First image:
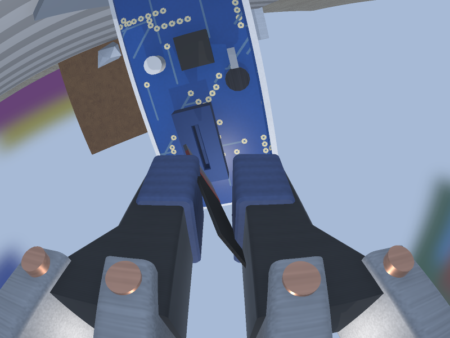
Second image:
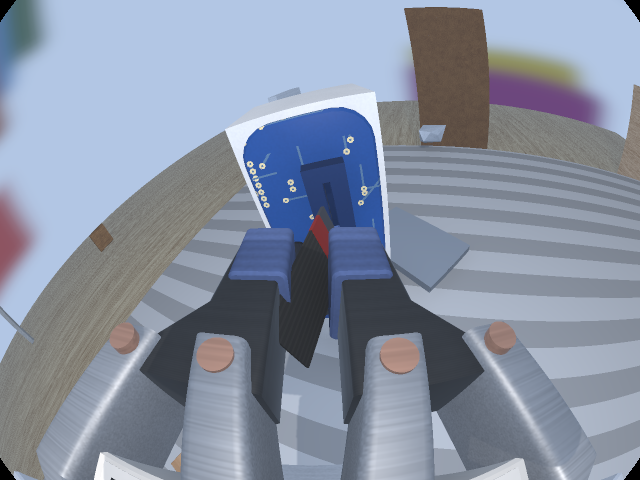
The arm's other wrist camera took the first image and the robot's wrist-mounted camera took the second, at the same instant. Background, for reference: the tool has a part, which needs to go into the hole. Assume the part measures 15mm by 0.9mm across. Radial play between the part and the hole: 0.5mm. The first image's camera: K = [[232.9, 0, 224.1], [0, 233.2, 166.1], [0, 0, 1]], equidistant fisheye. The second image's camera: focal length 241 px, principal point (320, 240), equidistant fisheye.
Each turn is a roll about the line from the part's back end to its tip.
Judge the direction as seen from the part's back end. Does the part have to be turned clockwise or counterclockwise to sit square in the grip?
Clockwise

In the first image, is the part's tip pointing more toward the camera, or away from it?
Away

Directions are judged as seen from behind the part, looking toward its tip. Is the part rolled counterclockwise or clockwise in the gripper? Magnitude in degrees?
26.2 deg counterclockwise
